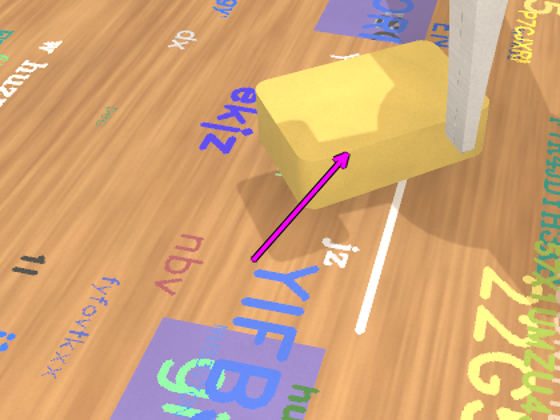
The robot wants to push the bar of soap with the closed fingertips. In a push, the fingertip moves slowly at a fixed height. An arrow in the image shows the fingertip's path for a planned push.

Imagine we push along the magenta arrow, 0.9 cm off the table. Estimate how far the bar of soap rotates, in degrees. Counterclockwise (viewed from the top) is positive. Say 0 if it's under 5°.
0
